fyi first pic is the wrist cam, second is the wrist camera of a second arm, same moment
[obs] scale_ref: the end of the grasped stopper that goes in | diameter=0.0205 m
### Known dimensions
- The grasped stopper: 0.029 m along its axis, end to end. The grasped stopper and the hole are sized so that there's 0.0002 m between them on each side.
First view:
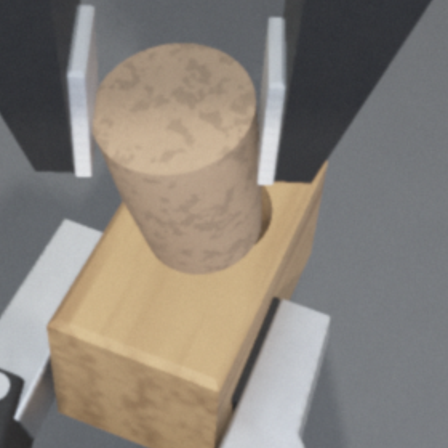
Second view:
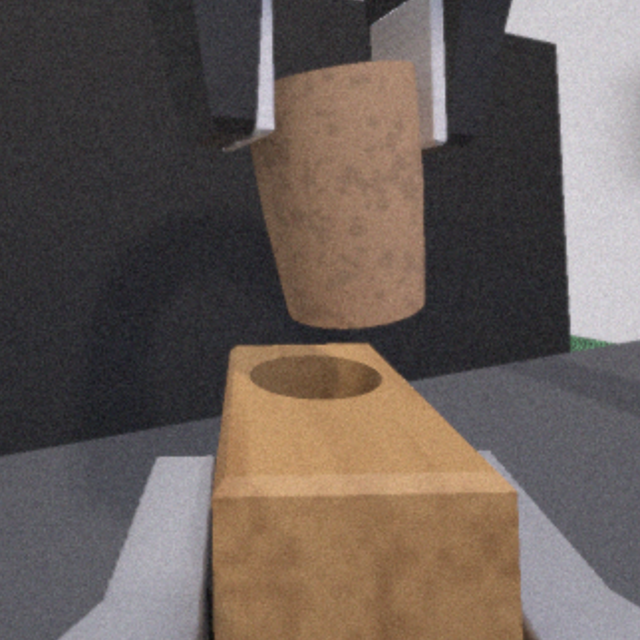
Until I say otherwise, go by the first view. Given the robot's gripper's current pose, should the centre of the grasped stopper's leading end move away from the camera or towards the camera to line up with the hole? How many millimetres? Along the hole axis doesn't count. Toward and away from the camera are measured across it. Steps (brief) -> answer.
The first view: leading end at (203, 223), hole at (210, 207)
The second view: leading end at (354, 303), hole at (314, 374)
Let g be the gap along the axis, d the offset away from the first view's camera, and s the offset to the right in the first view
s ≈ -0.9 mm
In the first view it looks -2.4 mm out along the axis: 0.59 g + 0.8 d = -2.4
In the second view it looks 9.0 mm out along the axis: 0.95 g + 0.27 d + 0.15 s = 9.0
Solving: g = 13.2 mm, d = -12.8 mm
=> Away, 12.8 mm

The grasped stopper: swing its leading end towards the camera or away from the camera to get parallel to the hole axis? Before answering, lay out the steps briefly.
Leading end at (203, 223)
20 mm back along its center line: (183, 146)
If it were straight, that would be at (208, 138)
The difference has a component of 7.4 px towards the camera
At about 5.62 px/mm, that's 7.4 / 5.62 = 1.3 mm
Its back end leans asin(1.3 / 20) = 4° that way, so its leading end points away from the camera
=> Towards

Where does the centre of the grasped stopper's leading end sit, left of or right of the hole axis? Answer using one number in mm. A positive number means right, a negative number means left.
-0.9

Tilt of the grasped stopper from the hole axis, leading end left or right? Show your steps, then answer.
Leading end at (203, 223)
20 mm back along its center line: (183, 146)
If it were straight, that would be at (208, 138)
The difference has a component of 24.6 px left
At about 7.34 px/mm, that's 24.6 / 7.34 = 3.4 mm
Its back end leans asin(3.4 / 20) = 10° that way, so its leading end points right
=> Right

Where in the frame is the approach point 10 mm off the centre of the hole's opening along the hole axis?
(212, 170)

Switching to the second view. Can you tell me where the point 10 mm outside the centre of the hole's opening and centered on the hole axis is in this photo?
(313, 311)

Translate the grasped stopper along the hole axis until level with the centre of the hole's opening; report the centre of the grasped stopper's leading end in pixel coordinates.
(356, 405)

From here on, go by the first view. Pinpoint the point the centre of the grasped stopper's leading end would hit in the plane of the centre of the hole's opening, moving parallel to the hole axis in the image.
(200, 272)

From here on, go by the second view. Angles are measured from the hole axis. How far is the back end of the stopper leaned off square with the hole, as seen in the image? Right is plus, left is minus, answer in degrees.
-6°

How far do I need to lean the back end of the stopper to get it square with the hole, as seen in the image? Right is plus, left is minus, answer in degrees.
6°

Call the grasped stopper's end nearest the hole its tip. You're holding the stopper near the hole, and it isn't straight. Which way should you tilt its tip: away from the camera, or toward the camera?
toward

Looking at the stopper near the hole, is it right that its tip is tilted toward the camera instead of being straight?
No
